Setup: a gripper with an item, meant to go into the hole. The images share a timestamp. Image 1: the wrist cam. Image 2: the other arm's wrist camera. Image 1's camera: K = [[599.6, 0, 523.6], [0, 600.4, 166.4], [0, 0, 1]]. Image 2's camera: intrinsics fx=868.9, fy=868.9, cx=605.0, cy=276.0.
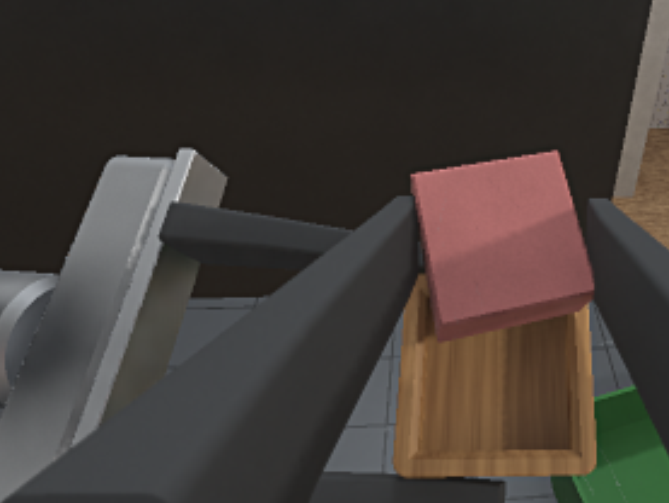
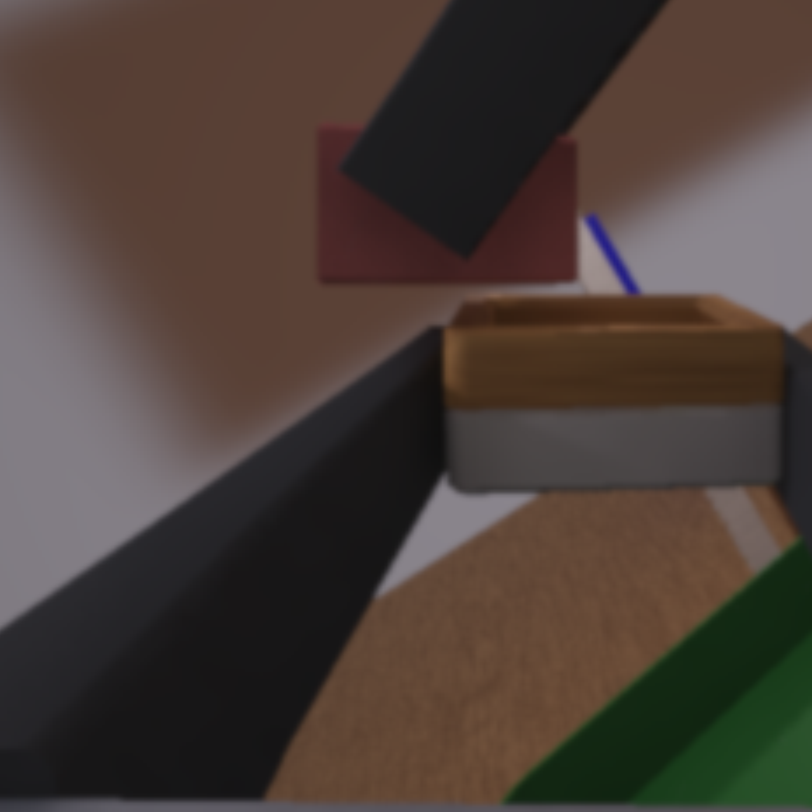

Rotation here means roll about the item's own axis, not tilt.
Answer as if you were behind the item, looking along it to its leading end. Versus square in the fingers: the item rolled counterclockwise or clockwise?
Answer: Counterclockwise
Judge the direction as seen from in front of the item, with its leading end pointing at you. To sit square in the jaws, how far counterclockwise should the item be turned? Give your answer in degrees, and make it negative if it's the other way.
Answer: 14
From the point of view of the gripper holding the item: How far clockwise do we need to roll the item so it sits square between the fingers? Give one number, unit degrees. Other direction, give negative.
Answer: 14
